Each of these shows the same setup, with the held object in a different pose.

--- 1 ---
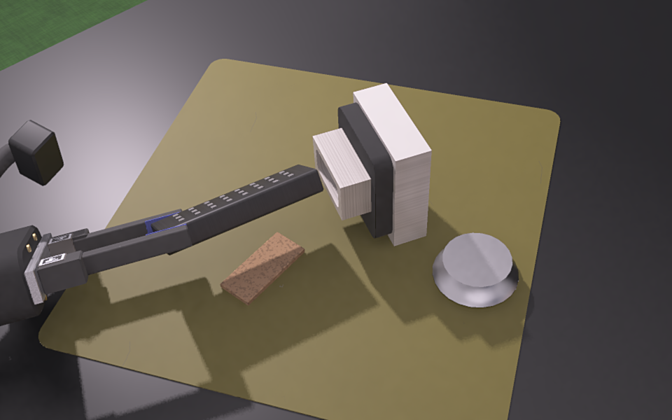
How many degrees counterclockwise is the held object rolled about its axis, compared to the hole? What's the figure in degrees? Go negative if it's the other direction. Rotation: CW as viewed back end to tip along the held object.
35
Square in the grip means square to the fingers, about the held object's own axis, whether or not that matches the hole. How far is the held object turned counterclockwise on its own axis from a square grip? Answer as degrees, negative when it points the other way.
0
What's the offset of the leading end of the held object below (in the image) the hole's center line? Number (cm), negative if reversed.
-0.40
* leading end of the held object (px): (311, 177)
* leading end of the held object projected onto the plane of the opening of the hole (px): (324, 173)
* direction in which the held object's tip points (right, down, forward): [0.88, -0.38, 0.30]

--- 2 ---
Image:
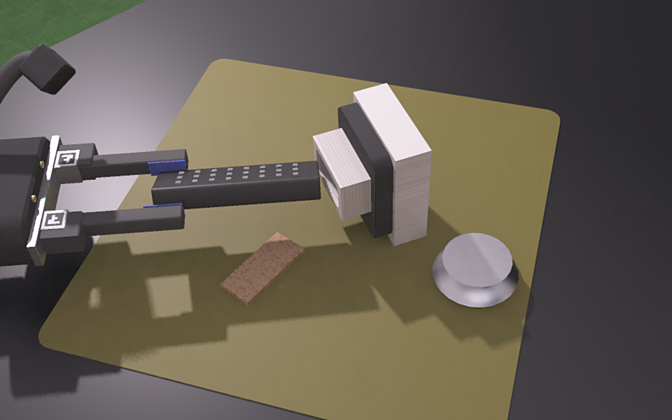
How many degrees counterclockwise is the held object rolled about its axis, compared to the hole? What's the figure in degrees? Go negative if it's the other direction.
26
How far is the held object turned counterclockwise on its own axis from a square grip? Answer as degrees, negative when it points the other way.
26
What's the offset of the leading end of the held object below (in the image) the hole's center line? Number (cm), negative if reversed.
-0.05
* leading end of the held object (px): (319, 179)
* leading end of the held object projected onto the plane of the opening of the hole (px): (326, 177)
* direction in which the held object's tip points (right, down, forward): [1.00, -0.07, 0.04]

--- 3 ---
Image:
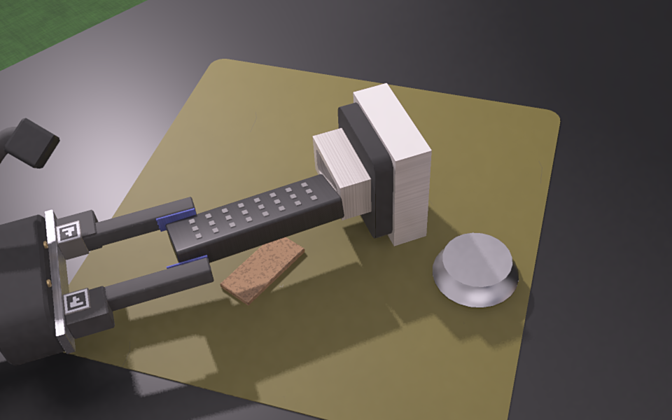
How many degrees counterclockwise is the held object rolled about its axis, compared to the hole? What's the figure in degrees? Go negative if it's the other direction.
16
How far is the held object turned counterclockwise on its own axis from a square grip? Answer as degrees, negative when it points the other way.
16
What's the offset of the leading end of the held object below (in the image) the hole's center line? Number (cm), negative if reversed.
1.31
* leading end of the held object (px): (333, 194)
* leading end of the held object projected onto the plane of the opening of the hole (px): (335, 194)
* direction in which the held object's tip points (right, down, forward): [0.92, -0.31, 0.23]

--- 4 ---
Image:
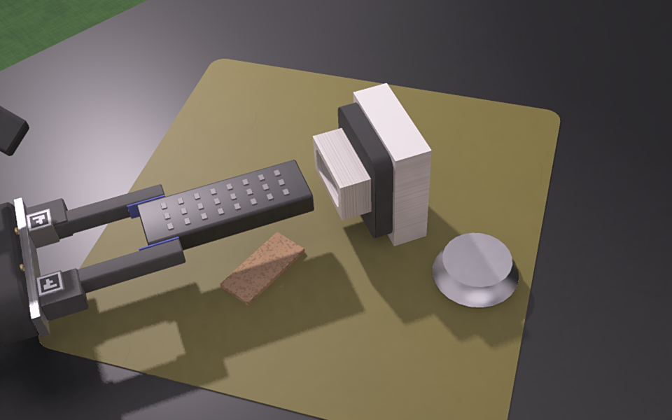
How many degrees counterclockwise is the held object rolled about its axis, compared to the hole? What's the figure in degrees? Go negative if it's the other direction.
0
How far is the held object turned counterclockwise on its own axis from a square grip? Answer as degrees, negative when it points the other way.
0
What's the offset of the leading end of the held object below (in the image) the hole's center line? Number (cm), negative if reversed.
0.00
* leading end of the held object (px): (304, 184)
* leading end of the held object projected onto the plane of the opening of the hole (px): (327, 177)
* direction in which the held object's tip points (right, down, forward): [0.94, -0.29, 0.21]

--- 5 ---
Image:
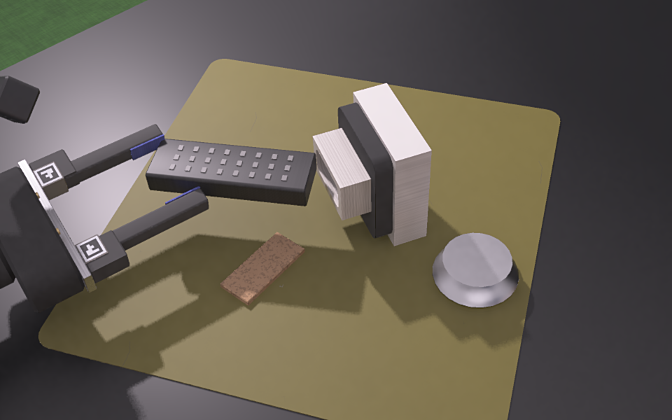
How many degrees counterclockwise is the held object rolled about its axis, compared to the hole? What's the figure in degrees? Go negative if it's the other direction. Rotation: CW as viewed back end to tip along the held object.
1
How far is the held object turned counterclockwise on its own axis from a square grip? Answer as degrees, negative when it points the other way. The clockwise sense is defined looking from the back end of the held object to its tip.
17
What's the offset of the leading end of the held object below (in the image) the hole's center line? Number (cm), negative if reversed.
-0.23
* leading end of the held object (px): (311, 179)
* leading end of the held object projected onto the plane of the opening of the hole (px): (326, 174)
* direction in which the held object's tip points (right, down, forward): [0.98, 0.10, -0.14]

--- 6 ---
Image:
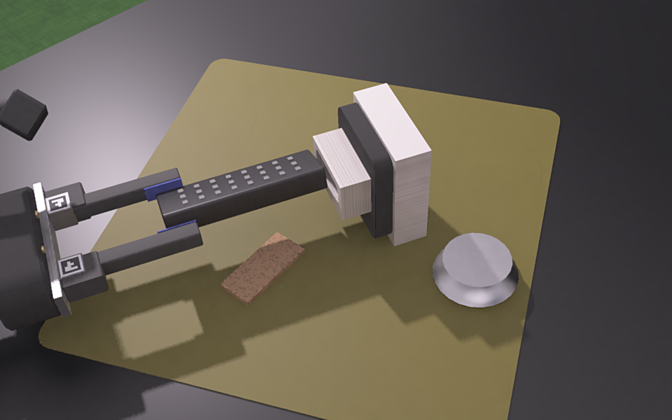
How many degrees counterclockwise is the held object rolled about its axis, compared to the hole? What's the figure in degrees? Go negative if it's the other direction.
21
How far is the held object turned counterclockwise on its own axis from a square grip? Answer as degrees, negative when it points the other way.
21
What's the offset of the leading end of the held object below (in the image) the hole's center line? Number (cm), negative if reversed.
-0.89
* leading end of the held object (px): (318, 168)
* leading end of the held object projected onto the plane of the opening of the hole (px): (321, 167)
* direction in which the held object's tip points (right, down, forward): [0.93, -0.29, 0.21]

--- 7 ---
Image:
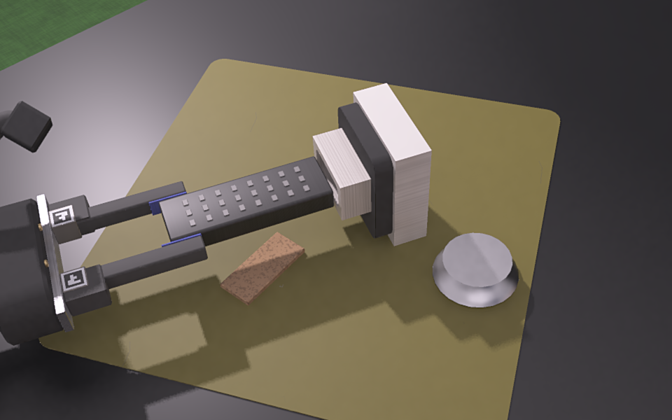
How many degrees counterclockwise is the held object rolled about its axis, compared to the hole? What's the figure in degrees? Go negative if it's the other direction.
0
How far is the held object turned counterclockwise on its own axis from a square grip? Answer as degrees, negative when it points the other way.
0
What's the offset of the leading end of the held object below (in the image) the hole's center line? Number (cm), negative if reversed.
0.15
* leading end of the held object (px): (324, 180)
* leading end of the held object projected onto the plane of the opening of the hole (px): (327, 180)
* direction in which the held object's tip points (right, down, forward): [0.93, -0.29, 0.21]

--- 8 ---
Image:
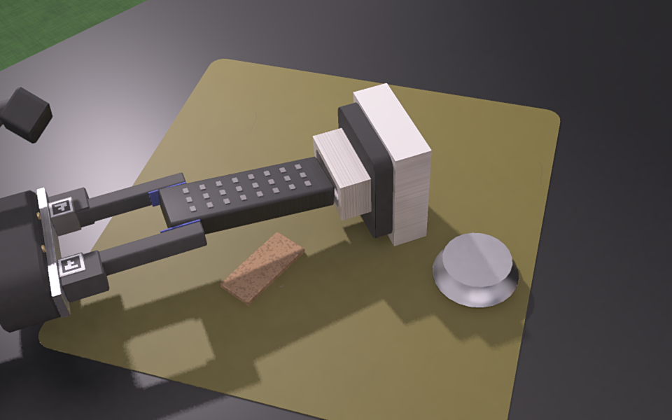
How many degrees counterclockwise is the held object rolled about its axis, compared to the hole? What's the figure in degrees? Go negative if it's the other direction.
5
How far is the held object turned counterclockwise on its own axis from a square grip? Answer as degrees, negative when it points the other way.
0
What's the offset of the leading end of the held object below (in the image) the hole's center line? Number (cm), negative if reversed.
0.11
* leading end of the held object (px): (324, 180)
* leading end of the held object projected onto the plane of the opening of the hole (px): (326, 179)
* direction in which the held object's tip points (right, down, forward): [0.93, -0.22, 0.30]
